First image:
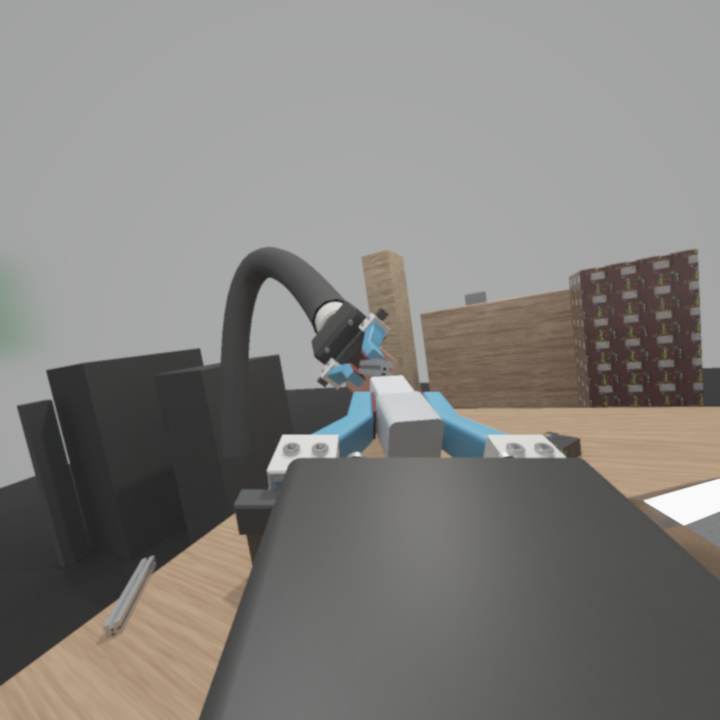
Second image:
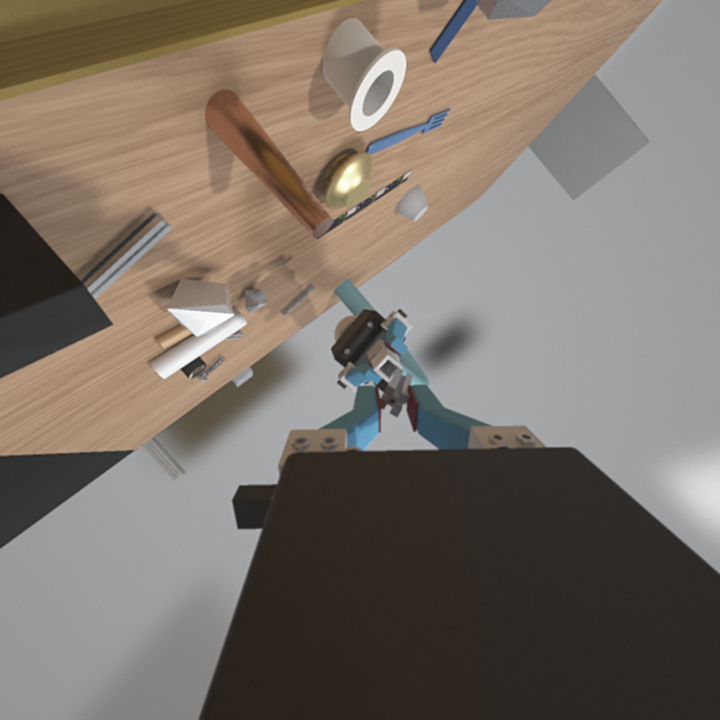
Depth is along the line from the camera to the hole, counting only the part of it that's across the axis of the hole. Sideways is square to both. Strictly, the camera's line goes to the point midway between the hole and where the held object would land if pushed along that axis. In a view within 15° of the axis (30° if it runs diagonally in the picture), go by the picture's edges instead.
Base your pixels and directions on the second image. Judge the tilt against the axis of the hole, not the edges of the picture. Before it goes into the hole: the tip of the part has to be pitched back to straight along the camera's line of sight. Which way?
Toward the lens
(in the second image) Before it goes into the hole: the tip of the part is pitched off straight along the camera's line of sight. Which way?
Away from the lens
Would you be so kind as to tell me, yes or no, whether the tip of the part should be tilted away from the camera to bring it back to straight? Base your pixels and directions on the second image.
No
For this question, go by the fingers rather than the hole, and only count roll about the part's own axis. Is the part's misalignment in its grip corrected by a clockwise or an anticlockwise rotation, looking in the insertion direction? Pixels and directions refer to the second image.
Anticlockwise
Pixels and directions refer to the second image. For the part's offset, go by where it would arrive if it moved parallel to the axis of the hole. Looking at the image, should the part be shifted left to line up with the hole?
Yes
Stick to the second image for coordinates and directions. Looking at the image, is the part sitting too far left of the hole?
No
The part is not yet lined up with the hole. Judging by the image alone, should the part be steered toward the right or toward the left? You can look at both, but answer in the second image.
Toward the left
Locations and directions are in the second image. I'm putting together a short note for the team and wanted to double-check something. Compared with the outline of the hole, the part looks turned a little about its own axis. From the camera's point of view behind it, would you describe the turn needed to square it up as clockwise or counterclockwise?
Clockwise
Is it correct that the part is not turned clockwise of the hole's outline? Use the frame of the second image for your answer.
Yes
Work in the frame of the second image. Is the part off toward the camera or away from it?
toward
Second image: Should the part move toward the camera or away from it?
away
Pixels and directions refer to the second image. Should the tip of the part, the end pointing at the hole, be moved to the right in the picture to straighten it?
No
